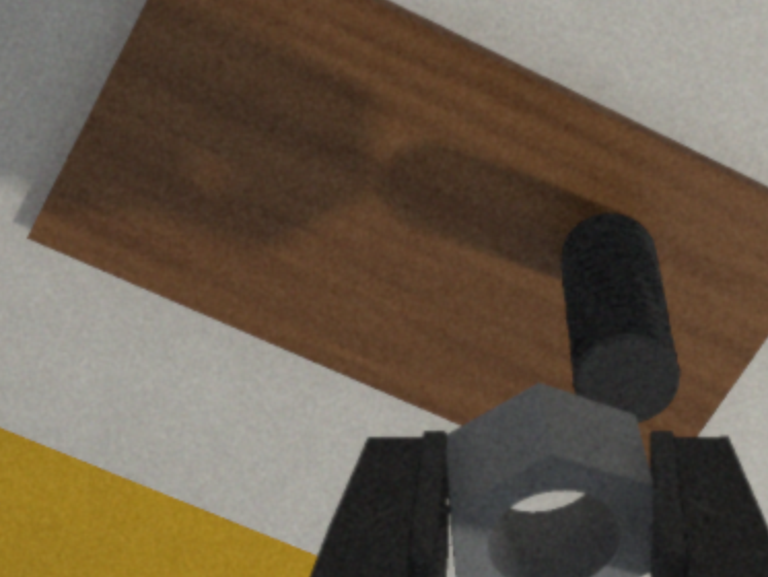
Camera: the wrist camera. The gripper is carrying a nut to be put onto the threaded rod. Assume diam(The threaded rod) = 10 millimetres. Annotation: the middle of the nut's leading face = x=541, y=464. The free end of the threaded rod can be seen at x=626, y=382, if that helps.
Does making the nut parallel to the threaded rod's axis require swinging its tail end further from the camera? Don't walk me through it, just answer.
No
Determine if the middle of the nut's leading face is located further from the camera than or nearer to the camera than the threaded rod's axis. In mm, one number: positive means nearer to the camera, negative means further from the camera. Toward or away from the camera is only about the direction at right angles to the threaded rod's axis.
0
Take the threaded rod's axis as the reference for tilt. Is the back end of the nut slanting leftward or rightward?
It slants rightward.
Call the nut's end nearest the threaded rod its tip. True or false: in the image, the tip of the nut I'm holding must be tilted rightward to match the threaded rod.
True
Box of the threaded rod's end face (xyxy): [574, 337, 679, 426]
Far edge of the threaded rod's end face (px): x=630, y=426
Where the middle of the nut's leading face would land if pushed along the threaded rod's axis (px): x=537, y=393
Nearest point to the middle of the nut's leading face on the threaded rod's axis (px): x=637, y=452
